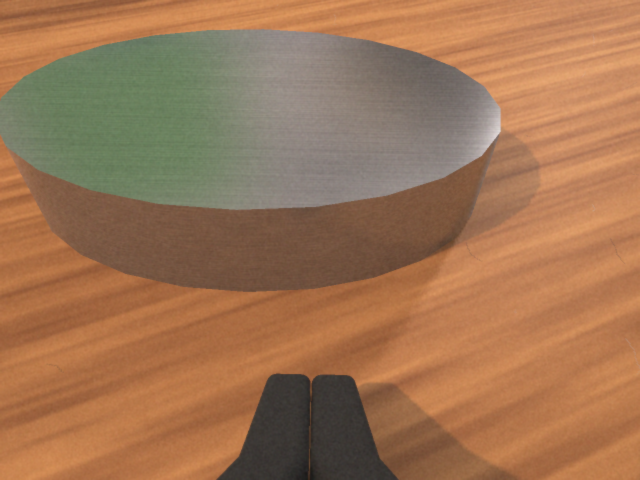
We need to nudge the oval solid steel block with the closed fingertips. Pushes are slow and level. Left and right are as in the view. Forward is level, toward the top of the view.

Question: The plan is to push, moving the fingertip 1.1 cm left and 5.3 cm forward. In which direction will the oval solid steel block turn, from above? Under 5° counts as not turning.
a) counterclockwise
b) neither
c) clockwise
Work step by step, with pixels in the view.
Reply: The push goes from [310, 412] to [271, 220].
In the view, it goes mostly up.
The center of mass is at [256, 148]. Projected to the push's height, it's at [257, 165].
The push's line passes through the center of mass.
Pushing up, through the center of mass, slides it with almost no turn.
Answer: b

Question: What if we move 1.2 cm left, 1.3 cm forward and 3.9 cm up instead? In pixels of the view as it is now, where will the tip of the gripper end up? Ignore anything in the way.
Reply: [239, 241]

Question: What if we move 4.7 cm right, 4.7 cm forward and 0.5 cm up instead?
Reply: [493, 231]
